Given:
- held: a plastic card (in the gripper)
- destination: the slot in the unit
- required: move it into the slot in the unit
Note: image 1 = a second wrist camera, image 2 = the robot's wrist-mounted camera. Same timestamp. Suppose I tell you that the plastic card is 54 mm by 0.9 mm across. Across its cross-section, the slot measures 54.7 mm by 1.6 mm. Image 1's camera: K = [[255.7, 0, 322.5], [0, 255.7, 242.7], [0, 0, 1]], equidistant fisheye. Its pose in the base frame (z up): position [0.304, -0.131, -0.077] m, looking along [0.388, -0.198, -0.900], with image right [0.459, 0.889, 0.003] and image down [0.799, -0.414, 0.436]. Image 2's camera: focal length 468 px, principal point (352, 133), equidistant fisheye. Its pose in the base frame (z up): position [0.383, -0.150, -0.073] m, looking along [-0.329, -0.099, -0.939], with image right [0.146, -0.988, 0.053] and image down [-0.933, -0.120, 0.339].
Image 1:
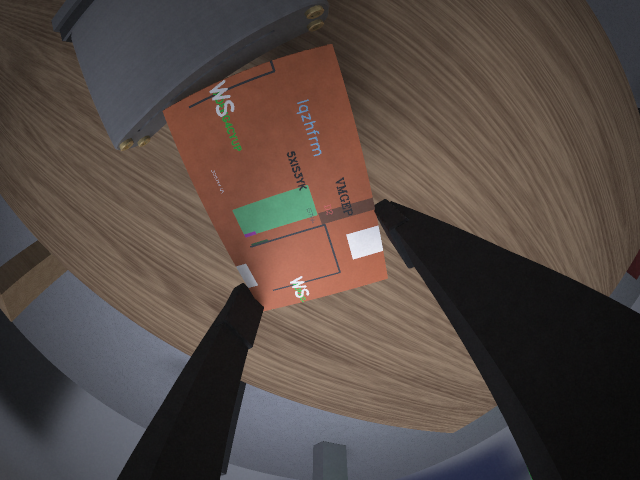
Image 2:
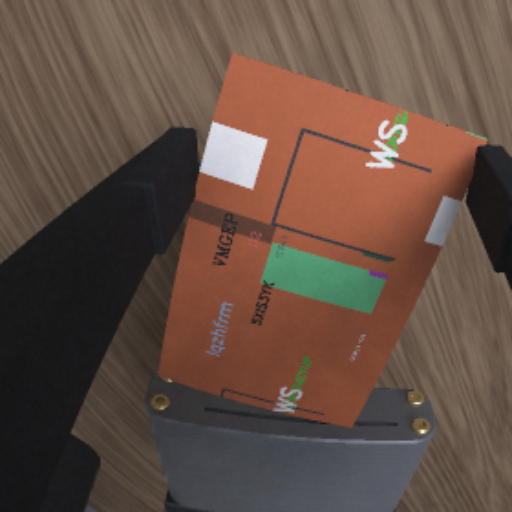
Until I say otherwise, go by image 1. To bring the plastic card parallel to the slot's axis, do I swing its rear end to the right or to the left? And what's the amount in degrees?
right, 9°
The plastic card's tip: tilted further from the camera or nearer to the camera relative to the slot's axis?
nearer
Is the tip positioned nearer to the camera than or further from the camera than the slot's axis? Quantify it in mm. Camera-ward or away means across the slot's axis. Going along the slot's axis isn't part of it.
nearer, 4.6 mm
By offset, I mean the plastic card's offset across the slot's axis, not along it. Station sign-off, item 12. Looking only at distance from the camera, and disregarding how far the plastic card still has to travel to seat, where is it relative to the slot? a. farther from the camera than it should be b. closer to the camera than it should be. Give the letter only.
b
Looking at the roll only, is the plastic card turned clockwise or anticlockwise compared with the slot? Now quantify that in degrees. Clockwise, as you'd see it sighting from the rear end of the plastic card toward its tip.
clockwise, 2°
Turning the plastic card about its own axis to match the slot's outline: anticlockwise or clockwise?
anticlockwise
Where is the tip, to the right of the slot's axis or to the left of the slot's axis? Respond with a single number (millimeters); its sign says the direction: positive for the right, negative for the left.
12.2
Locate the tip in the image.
(240, 72)
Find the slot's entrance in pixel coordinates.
(196, 80)
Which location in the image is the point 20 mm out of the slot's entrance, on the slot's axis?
(225, 131)
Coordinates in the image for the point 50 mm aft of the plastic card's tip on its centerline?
(294, 220)
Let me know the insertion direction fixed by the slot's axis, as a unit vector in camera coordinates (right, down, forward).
[-0.46, -0.80, -0.39]
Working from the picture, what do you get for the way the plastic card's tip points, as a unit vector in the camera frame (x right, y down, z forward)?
[-0.28, -0.81, -0.51]
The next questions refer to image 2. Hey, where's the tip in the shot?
(255, 405)
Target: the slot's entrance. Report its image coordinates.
(301, 420)
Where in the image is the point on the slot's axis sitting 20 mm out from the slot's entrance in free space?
(307, 376)
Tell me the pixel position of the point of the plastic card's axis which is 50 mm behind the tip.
(308, 254)
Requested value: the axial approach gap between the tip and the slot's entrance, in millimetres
7.0 mm
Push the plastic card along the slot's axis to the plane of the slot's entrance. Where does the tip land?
(255, 419)
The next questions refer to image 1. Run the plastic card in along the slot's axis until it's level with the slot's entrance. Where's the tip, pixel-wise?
(229, 54)
